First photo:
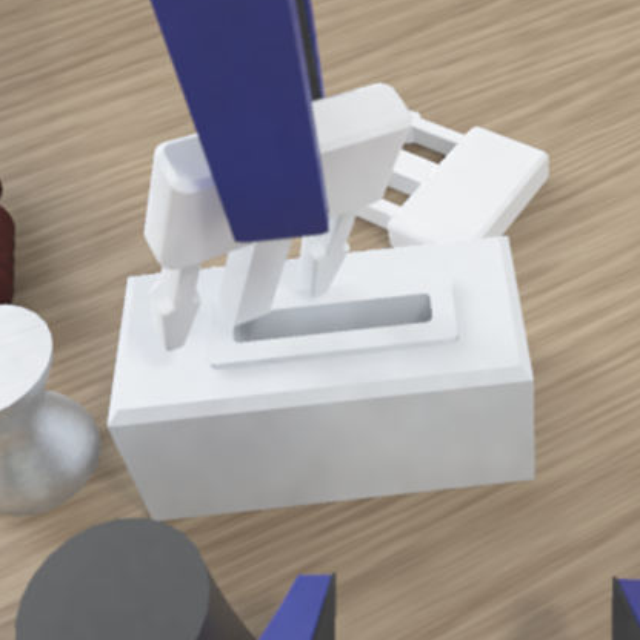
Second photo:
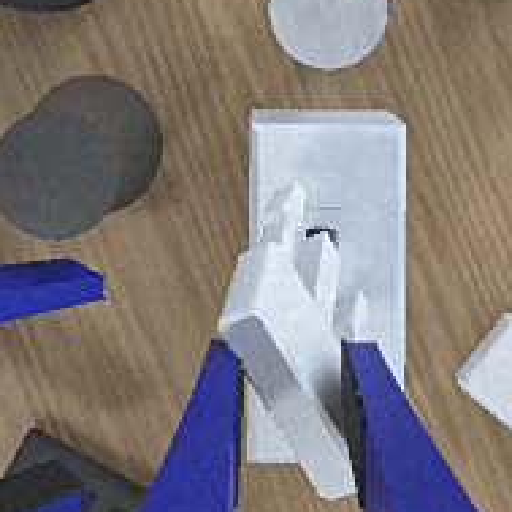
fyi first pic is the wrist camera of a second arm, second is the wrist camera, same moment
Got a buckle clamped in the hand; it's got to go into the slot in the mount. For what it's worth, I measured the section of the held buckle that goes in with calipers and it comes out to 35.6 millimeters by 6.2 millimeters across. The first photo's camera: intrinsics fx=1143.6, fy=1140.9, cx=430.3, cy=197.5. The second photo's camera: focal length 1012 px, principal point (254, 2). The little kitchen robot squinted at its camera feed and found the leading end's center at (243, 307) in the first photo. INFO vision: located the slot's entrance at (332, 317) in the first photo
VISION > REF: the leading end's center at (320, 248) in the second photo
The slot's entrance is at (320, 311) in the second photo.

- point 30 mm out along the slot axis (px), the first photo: (308, 203)
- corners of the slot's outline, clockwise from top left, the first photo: (234, 313), (430, 292), (433, 321), (232, 343)
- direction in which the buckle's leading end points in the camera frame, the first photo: [-0.26, 0.59, 0.76]
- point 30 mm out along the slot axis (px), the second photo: (329, 358)
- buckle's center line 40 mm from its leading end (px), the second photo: (299, 371)
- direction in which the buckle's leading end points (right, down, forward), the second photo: [0.16, -0.31, 0.94]
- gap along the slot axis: 6.3 mm
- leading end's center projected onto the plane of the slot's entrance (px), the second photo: (319, 241)
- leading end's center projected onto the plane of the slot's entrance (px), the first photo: (249, 328)
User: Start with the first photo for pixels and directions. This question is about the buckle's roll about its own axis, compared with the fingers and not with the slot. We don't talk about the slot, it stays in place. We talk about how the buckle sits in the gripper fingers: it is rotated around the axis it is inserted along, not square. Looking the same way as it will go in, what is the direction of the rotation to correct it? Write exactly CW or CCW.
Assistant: CW
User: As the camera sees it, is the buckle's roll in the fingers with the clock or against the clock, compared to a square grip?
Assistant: against the clock
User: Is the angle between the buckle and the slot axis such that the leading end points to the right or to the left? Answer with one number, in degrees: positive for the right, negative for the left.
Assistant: -17
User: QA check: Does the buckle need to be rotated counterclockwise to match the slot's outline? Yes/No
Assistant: No
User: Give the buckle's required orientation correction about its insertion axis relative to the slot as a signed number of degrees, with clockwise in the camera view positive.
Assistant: 28°
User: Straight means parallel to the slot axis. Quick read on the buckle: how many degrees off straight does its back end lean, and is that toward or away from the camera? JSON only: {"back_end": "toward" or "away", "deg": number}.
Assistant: {"back_end": "toward", "deg": 12}
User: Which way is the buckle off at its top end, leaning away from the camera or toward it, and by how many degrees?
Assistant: Toward the camera, 12°
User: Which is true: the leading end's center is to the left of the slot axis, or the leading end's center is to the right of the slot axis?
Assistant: left
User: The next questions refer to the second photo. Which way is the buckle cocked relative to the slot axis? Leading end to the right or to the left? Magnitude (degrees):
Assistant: right, 9°
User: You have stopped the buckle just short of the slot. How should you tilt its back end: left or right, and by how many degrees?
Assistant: Right, 9°
